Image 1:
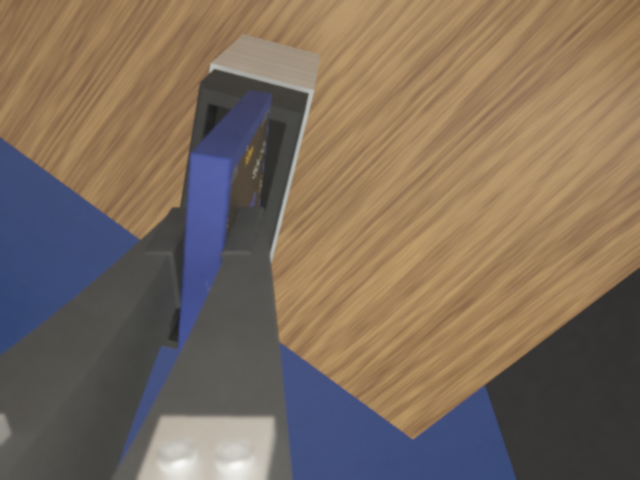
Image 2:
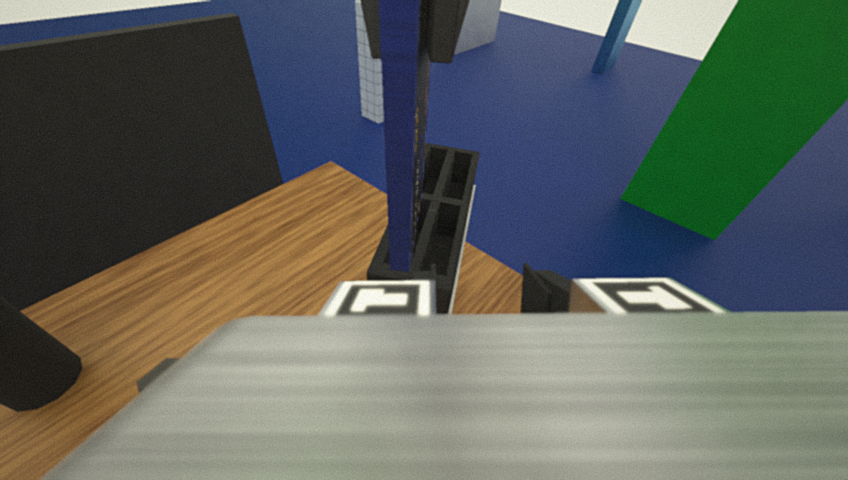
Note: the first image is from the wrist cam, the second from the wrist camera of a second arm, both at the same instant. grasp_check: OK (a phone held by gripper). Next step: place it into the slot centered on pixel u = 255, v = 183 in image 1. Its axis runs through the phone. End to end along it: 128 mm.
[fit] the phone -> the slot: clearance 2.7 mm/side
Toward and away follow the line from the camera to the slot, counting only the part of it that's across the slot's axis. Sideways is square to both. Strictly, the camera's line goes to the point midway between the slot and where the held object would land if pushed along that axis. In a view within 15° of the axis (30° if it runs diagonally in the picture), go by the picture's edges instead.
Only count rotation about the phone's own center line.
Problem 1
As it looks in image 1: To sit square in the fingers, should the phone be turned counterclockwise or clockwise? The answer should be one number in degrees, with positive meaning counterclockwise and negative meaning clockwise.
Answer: 9
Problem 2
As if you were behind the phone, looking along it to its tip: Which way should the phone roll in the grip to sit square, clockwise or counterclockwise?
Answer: Counterclockwise
